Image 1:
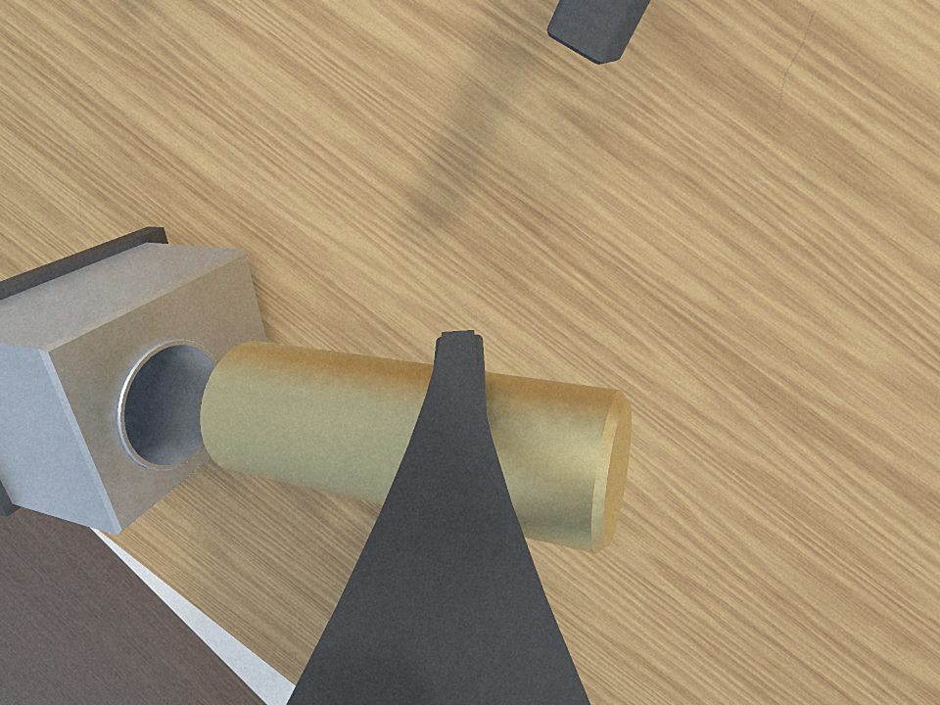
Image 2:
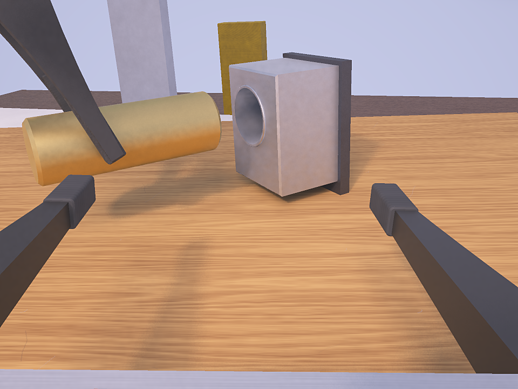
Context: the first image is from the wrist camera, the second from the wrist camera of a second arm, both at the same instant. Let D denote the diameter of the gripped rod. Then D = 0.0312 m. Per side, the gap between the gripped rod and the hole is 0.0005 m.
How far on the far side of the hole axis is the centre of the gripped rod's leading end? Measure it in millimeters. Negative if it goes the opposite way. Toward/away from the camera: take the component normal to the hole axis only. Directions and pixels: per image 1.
-7

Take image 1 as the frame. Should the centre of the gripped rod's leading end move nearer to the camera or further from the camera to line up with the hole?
Further

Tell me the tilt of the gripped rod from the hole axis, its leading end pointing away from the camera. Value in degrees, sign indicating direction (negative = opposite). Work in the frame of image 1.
0

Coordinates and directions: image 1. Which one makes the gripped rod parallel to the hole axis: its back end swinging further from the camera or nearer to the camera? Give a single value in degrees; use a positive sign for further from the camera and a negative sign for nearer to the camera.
0

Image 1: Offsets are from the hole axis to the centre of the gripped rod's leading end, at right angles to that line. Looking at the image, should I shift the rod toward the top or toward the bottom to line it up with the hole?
Shift it toward the bottom of the image.

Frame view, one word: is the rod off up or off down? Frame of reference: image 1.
up

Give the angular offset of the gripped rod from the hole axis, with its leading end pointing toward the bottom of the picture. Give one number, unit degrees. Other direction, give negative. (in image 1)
0
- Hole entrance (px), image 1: (176, 404)
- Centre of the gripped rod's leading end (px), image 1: (243, 404)
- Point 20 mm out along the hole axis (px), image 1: (236, 416)
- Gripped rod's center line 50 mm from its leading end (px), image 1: (431, 438)
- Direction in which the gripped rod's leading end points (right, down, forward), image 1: [-0.92, -0.12, 0.36]
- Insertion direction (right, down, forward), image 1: [-0.92, -0.12, 0.36]
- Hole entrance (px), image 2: (248, 116)
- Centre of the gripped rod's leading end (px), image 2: (209, 120)
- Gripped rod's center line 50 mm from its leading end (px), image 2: (116, 137)
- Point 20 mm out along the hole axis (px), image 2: (216, 122)
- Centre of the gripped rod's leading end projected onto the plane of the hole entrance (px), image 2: (253, 112)
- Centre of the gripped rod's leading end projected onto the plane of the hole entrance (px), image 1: (159, 388)
